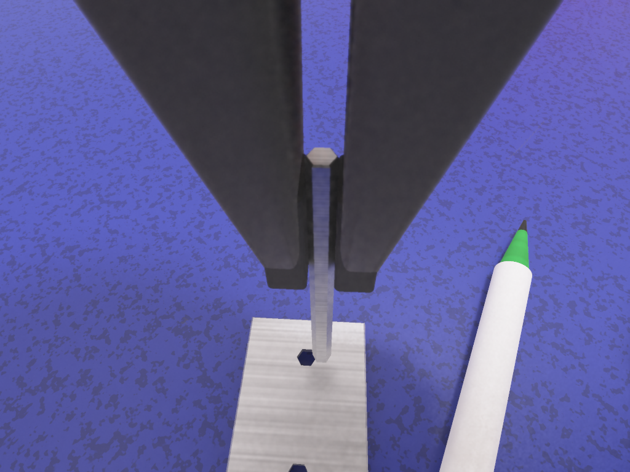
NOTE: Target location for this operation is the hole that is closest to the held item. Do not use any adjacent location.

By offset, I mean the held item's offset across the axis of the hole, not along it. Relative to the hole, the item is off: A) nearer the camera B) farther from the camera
A
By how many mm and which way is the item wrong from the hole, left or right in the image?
4 mm right
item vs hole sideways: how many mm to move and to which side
4 mm, left
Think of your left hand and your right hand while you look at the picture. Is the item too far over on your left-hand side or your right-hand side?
It's too far over on the right-hand side.
